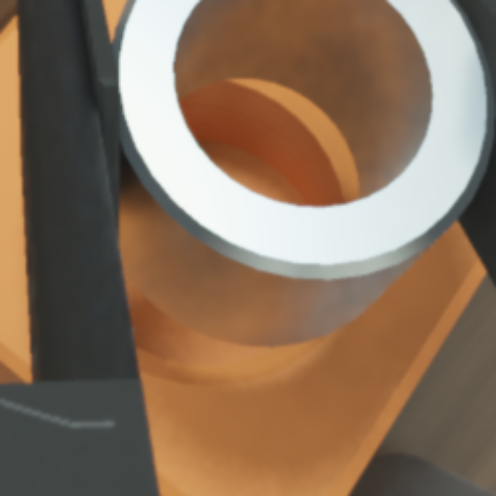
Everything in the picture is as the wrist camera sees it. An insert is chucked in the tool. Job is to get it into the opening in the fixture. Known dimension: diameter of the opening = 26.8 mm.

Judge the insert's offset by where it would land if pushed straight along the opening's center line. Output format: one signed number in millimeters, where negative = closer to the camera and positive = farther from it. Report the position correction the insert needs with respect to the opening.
2.2
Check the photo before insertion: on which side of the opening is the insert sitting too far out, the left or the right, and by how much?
The right, 4.1 mm
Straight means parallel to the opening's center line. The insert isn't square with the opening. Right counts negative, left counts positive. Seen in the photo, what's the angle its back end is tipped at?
-6°
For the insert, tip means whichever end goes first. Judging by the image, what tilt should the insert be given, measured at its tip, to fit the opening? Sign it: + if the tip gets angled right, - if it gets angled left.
6°
